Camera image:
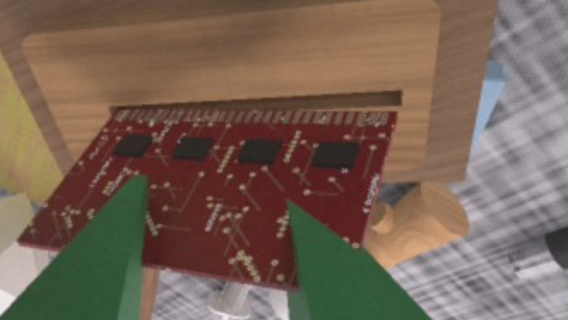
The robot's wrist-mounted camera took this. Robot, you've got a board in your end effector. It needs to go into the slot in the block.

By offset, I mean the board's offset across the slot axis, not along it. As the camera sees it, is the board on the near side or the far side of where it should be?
the near side

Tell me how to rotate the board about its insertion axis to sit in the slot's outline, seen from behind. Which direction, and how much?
Clockwise, 6 degrees

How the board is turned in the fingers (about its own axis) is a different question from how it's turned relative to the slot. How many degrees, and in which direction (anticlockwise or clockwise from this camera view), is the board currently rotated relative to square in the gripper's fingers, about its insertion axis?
17°, anticlockwise

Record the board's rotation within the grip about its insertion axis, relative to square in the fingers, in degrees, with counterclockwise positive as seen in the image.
+17°

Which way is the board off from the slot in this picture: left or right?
left

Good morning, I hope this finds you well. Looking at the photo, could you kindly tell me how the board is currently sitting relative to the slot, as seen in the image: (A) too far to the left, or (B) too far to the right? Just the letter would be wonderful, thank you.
A

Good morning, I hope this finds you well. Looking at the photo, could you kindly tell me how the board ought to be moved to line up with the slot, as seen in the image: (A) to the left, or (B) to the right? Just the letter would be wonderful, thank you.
B

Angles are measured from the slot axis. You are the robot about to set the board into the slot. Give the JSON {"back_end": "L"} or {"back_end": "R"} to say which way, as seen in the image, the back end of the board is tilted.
{"back_end": "L"}

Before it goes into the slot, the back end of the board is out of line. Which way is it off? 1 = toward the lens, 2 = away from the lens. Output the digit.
2
